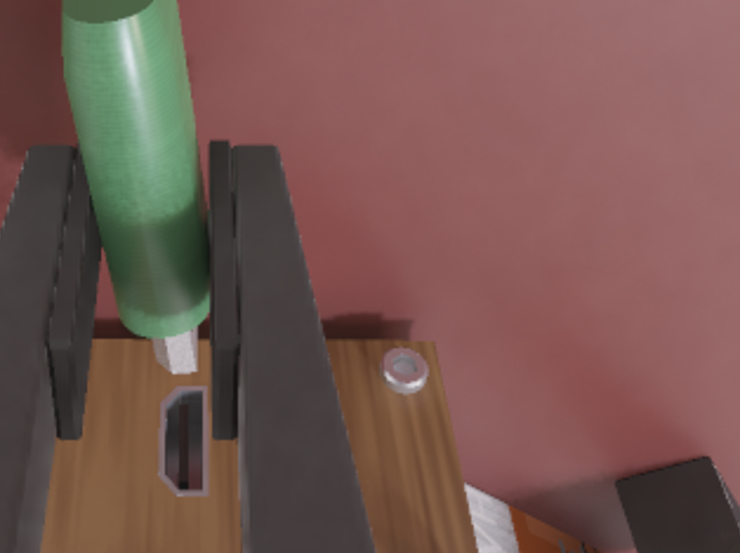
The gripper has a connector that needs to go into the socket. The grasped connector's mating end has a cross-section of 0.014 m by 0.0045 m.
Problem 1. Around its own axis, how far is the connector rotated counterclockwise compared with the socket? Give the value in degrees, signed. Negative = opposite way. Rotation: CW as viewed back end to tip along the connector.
0
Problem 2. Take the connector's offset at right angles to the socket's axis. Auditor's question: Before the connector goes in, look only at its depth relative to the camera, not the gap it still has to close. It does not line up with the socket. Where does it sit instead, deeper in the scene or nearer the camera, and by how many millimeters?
Nearer the camera, 1.5 mm
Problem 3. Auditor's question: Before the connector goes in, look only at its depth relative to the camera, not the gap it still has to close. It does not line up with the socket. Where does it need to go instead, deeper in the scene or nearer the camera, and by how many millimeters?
Deeper in the scene, 1.5 mm
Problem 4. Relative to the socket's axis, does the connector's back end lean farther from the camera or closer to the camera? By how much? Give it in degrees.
farther, 8°
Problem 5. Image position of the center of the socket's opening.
[183, 438]
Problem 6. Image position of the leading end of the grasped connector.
[177, 327]
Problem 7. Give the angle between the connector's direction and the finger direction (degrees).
90°
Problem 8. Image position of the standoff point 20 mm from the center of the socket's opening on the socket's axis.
[184, 353]
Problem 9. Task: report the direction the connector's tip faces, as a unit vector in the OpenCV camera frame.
[0.12, 0.83, 0.55]
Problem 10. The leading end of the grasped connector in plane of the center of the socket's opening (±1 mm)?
no
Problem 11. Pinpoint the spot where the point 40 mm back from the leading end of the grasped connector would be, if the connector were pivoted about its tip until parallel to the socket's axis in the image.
[176, 65]
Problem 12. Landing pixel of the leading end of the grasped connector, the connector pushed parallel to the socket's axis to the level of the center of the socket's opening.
[177, 449]
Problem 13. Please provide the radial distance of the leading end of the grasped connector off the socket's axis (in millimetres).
1.7 mm
